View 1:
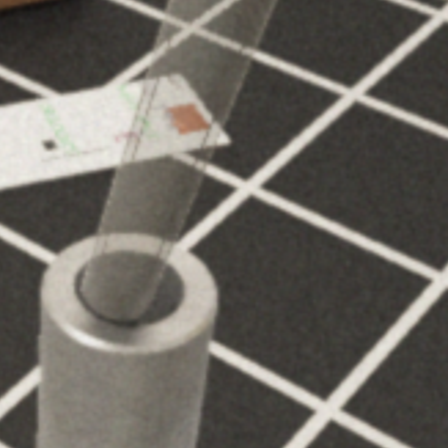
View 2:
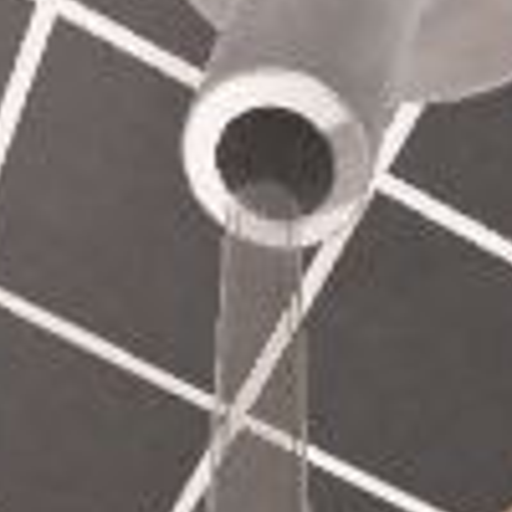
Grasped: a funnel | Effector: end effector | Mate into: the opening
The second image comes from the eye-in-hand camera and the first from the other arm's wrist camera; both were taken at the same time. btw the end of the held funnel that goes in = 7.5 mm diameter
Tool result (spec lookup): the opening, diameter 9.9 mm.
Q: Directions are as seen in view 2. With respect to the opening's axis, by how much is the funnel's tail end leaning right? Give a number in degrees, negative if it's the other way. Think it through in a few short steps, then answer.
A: Tip at (262, 214)
30 mm back along its center line: (258, 463)
If it were straight, that would be at (178, 463)
The difference has a component of 75.2 px right
At about 14.02 px/mm, that's 75.2 / 14.02 = 5.4 mm
Its tail end leans asin(5.4 / 30) = 10° that way, so its tip points left
Final answer: 10
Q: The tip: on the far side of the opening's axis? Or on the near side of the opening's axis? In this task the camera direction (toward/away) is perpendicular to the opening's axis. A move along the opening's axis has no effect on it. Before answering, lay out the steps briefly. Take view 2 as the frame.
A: View 2: tip at (262, 214), opening at (275, 164)
View 1: tip at (115, 295), opening at (129, 287)
Let g be the gap along the axis, d the offset away from view 2's camera, and s the offset to the right in view 2
s ≈ 0.3 mm
In view 2 it looks 3.8 mm out along the axis: 0.56 g + 0.83 d = 3.8
In view 1 it looks -0.8 mm out along the axis: 0.73 g - 0.61 d - 0.29 s = -0.8
Solving: g = 1.8 mm, d = 3.3 mm
Final answer: Far side
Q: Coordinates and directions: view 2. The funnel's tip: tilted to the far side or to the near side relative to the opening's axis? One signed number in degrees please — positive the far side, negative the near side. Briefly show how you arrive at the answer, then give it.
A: Tip at (262, 214)
30 mm back along its center line: (258, 463)
If it were straight, that would be at (178, 463)
The difference has a component of 22.5 px to the near side
At about 10.66 px/mm, that's 22.5 / 10.66 = 2.1 mm
Its tail end leans asin(2.1 / 30) = 4° that way, so its tip points to the far side
Final answer: 4
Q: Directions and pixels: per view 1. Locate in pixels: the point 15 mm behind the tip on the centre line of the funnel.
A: (163, 162)
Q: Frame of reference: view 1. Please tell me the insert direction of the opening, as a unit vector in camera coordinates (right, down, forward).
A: [0.02, 0.74, 0.67]
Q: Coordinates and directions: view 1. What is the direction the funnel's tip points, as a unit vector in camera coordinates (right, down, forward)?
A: [-0.17, 0.70, 0.69]
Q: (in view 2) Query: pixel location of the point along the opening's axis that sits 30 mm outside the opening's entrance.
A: (191, 410)
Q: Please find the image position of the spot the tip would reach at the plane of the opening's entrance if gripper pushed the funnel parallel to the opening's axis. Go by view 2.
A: (267, 201)
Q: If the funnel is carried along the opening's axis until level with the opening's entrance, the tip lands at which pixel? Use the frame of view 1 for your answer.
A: (114, 310)
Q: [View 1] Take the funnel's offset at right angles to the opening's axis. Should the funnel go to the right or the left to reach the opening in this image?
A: The right
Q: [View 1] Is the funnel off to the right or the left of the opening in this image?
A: The left
